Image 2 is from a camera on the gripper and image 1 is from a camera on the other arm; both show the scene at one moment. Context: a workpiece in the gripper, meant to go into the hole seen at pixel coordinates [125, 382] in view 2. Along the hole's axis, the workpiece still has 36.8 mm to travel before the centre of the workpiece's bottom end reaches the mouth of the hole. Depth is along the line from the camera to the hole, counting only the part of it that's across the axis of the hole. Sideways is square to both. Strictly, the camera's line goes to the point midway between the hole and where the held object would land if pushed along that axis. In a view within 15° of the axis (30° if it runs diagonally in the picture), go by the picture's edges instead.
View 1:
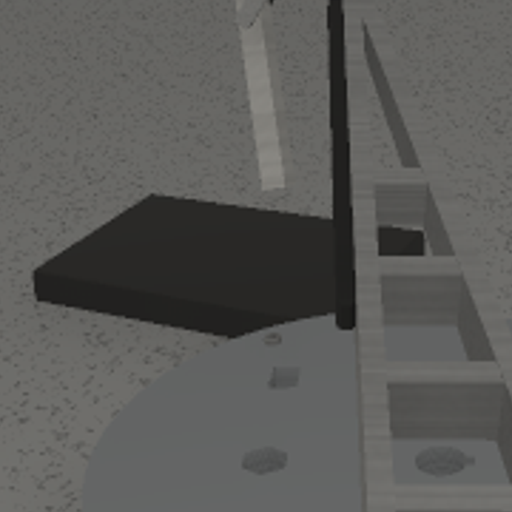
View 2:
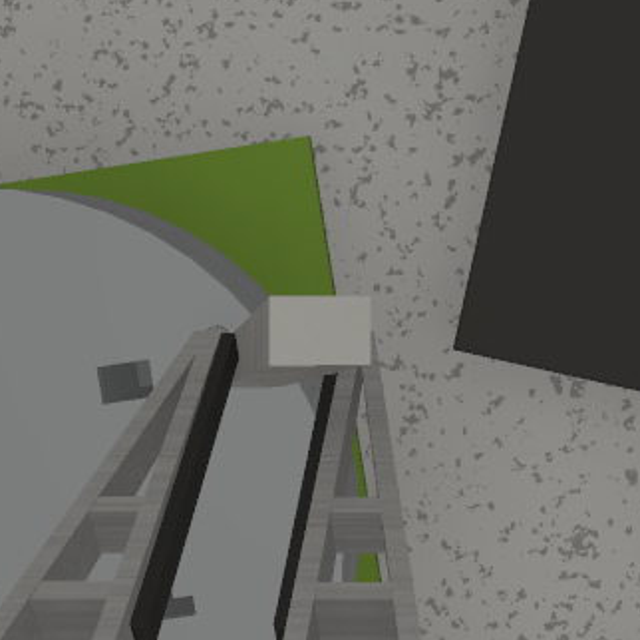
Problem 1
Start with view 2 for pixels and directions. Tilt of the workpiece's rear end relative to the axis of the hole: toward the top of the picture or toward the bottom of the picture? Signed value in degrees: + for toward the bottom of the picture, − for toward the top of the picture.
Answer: -1
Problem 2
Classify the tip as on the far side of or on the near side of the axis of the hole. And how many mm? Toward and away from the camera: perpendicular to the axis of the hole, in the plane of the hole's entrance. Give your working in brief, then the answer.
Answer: View 2: tip at (249, 366), hole at (125, 382)
View 1: tip at (279, 187), hole at (284, 376)
Let g be the gap along the axis, d the offset away from view 2's camera, and s the offset downward in view 2
s ≈ 6.8 mm
In view 2 it looks -17.6 mm out along the axis: 0.33 g + 0.94 d - 0.04 s = -17.6
In view 1 it looks 47.6 mm out along the axis: 0.88 g - 0.48 d + 0.06 s = 47.6
Solving: g = 36.6 mm, d = -31.3 mm
Final answer: 31.3 mm to the near side
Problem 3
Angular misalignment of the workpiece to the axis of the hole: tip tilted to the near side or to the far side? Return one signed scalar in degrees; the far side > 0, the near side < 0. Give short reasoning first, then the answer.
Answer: Tip at (249, 366)
50 mm back along its center line: (283, 349)
If it were straight, that would be at (154, 421)
The difference has a component of 140.5 px to the near side
At about 8.55 px/mm, that's 140.5 / 8.55 = 16.4 mm
Its rear end leans asin(16.4 / 50) = 19° that way, so its tip points to the far side
Final answer: +19
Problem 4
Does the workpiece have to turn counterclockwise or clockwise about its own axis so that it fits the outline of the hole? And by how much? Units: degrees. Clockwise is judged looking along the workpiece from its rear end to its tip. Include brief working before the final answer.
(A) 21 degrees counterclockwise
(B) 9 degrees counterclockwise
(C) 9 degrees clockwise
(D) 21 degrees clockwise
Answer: Across its tip, its midline runs from (249, 387) to (249, 346)
Matched to the hole, that would run from (253, 387) to (246, 346)
So it's rolled about 9° clockwise
Final answer: B
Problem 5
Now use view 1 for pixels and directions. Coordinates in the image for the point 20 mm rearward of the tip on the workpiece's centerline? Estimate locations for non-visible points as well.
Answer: (268, 111)
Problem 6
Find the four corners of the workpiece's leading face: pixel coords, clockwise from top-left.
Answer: (262, 190), (273, 187), (295, 183), (285, 186)
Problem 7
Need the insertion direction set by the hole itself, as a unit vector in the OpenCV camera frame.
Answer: [0.08, 0.98, 0.17]
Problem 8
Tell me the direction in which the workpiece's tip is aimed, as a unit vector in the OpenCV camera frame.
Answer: [0.15, 0.98, -0.16]
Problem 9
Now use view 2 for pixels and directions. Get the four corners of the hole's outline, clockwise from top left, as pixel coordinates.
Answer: (96, 367), (148, 359), (154, 396), (102, 404)
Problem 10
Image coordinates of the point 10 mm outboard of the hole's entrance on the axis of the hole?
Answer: (107, 389)
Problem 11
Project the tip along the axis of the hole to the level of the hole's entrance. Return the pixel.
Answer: (294, 341)
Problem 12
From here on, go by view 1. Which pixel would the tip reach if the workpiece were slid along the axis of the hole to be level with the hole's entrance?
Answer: (290, 316)
